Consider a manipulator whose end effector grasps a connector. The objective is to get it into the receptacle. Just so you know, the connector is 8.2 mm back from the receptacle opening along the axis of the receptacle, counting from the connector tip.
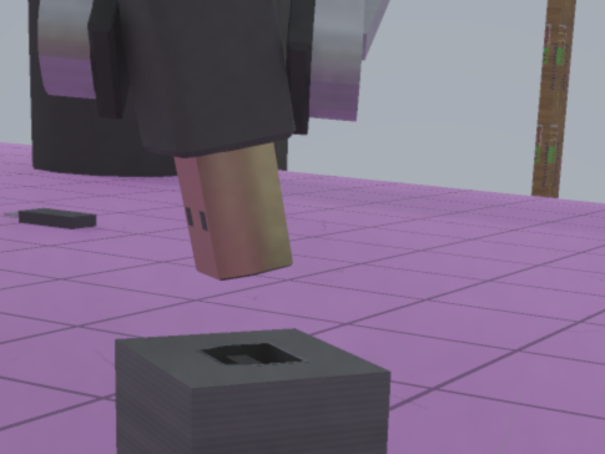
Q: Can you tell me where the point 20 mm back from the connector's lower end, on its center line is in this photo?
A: [203, 55]
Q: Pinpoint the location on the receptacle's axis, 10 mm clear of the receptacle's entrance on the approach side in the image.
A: [251, 252]
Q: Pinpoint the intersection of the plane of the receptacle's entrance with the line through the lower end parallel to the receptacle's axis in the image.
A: [241, 350]
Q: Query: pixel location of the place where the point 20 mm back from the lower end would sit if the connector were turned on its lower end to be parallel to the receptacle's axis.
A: [245, 53]
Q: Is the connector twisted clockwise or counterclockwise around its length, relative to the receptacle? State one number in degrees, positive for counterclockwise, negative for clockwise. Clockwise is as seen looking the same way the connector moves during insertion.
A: 0
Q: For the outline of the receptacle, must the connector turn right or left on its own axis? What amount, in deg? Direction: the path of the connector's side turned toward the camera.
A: 0°
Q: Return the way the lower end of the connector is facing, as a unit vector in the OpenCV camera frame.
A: [0.12, 0.92, 0.38]
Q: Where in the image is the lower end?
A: [242, 268]
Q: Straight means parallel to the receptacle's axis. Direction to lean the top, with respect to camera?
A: Away from the camera.
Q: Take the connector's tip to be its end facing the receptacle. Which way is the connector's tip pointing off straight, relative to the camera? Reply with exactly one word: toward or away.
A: away
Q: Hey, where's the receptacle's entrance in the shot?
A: [249, 354]
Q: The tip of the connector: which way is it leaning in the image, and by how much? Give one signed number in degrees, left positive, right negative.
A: -11°
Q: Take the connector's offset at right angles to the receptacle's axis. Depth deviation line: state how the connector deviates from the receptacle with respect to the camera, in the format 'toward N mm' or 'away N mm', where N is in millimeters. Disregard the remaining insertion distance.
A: away 1.7 mm
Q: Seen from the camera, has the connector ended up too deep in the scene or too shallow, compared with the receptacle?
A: Too deep
